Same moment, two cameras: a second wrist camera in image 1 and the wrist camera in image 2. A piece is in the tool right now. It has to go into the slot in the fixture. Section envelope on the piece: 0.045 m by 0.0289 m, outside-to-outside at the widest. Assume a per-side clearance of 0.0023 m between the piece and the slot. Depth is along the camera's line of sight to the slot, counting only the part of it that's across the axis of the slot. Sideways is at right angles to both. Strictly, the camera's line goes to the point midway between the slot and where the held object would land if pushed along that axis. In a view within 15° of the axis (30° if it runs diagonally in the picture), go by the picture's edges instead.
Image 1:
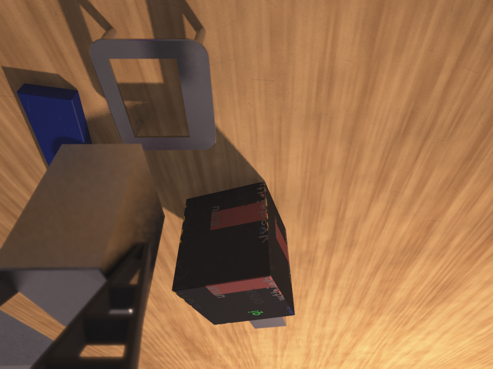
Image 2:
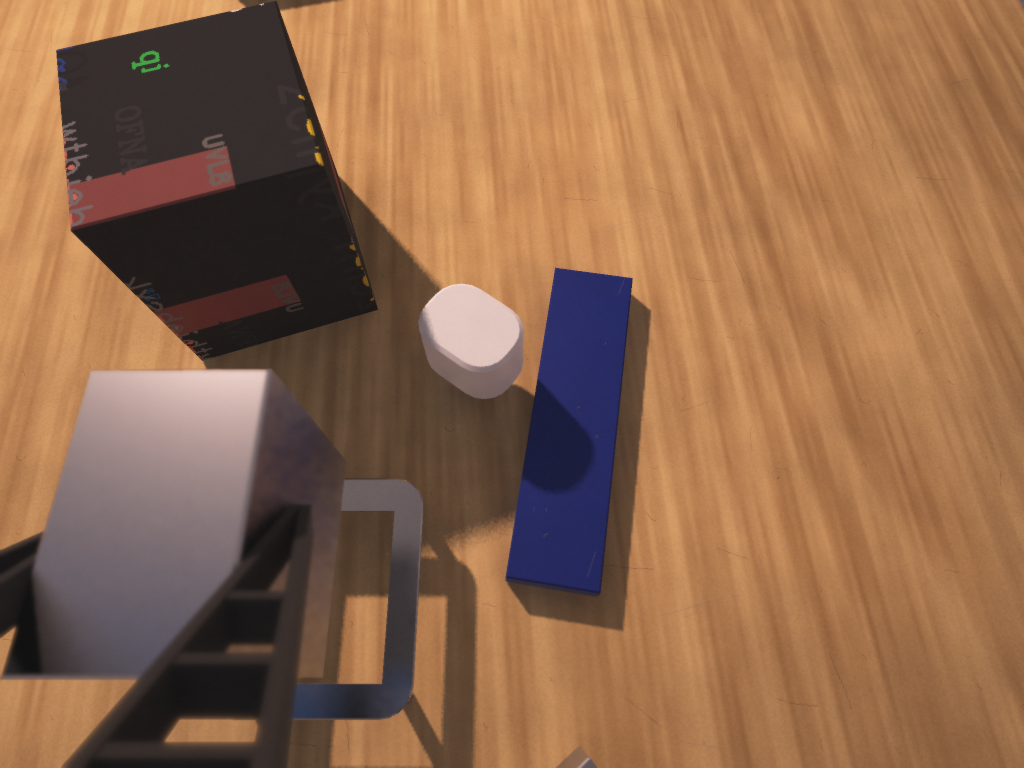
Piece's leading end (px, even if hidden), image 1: (120, 183)
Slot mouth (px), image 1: (153, 102)
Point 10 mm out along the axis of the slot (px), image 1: (149, 112)
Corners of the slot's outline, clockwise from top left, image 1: (108, 58), (176, 58), (189, 137), (134, 137)
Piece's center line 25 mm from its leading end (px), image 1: (102, 234)
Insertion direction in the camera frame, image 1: [0.00, -0.74, 0.67]
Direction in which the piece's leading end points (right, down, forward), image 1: [-0.01, -0.74, 0.67]
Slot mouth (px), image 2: (332, 592)
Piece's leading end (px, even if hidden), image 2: (268, 562)
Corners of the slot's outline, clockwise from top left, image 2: (288, 511), (394, 510), (381, 683), (264, 683)
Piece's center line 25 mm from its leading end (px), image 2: (219, 540)
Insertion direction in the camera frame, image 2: [0.00, 0.40, 0.92]
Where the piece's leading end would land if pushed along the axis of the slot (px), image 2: (338, 593)
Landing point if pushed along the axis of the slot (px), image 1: (150, 102)

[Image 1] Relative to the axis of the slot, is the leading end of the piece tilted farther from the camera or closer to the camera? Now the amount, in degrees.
0°

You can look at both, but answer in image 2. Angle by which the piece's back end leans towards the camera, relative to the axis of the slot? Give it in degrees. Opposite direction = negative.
0
